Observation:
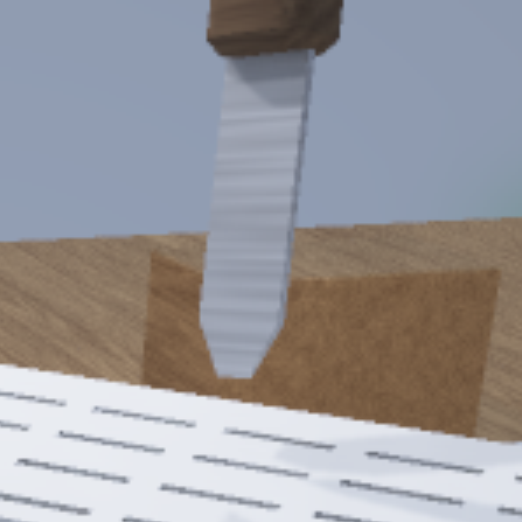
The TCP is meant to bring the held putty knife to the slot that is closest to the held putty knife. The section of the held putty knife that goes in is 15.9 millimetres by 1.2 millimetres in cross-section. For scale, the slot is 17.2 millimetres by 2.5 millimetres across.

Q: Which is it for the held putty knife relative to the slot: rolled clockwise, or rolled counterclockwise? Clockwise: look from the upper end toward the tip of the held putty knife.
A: clockwise

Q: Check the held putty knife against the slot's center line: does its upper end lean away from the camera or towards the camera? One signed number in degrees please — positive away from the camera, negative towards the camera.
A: 15

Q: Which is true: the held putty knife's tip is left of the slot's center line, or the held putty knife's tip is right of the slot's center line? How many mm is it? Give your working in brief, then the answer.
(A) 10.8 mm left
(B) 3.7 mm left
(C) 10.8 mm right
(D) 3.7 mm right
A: Tip at (234, 377), slot at (250, 466)
Gap along the axis ≈ 12.9 mm
Pushed straight in, it lands at (225, 462)
Its miss has a component of 25.6 px left
Scale that way ≈ 6.95 px/mm
Offset = 25.6 / 6.95 = 3.7 mm
=> B

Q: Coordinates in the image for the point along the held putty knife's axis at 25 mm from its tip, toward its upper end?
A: (253, 198)

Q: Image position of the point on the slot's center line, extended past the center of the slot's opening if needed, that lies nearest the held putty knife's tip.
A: (260, 381)
